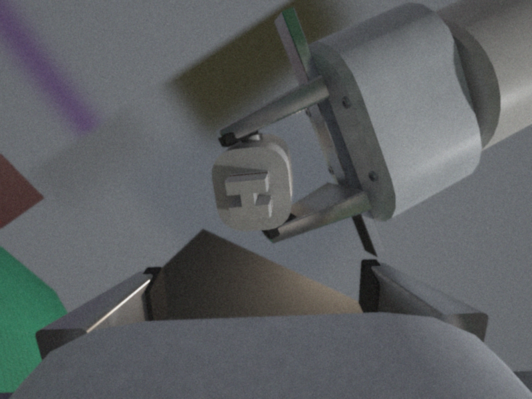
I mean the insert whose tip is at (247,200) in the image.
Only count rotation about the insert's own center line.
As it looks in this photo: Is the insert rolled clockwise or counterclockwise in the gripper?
Clockwise
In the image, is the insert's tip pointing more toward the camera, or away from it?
Toward
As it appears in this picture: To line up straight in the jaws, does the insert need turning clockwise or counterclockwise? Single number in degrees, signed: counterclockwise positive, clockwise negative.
17.3
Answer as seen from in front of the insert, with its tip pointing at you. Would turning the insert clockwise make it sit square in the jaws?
No
